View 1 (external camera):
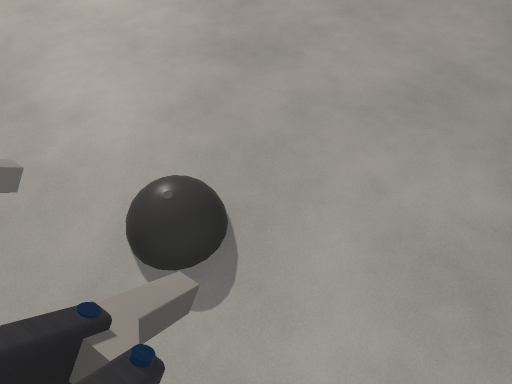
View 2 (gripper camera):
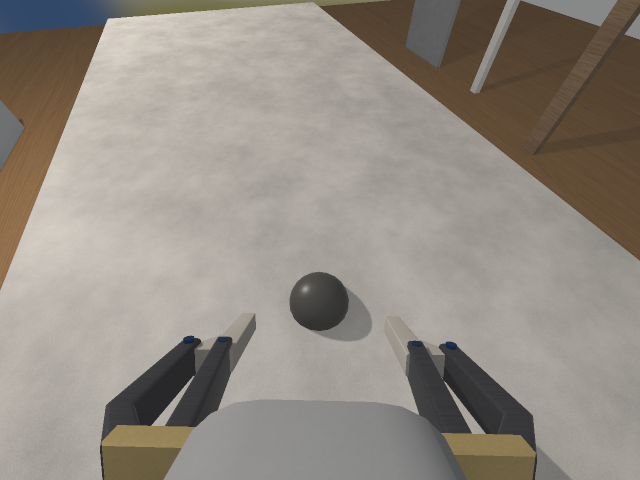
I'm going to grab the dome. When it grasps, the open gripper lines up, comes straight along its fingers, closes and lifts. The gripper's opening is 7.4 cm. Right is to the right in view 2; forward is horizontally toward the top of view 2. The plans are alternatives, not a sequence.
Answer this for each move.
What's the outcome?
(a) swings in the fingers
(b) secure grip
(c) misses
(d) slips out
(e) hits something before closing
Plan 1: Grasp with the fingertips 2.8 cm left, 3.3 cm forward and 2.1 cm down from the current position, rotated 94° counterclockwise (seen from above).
c
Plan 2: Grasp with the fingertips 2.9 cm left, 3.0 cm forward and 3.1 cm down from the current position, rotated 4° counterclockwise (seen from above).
e
